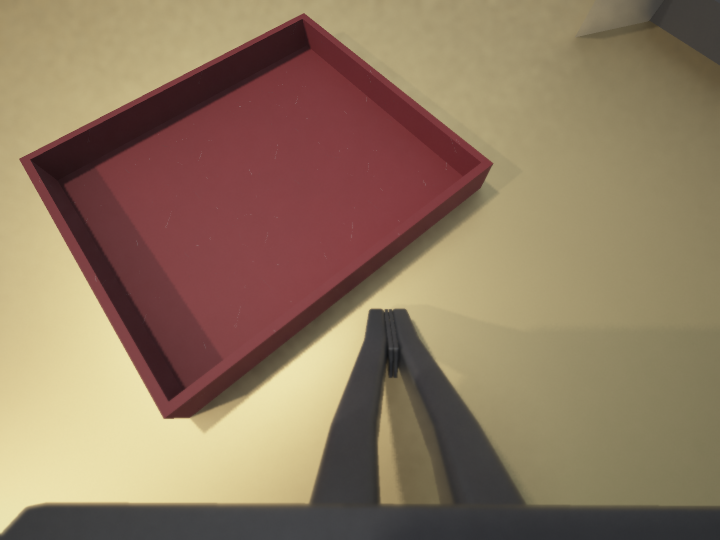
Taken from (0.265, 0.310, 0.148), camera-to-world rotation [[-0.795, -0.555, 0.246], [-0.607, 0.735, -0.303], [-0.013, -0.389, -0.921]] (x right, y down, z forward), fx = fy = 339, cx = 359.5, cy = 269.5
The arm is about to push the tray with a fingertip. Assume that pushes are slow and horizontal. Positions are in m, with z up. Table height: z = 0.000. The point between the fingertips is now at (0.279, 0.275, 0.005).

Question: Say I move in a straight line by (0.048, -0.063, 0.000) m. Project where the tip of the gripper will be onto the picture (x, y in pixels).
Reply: (383, 171)

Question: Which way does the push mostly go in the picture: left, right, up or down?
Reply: up

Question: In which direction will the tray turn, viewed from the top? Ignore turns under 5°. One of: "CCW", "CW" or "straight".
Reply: CCW

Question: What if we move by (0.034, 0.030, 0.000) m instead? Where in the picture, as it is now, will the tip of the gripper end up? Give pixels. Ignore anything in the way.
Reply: (281, 327)
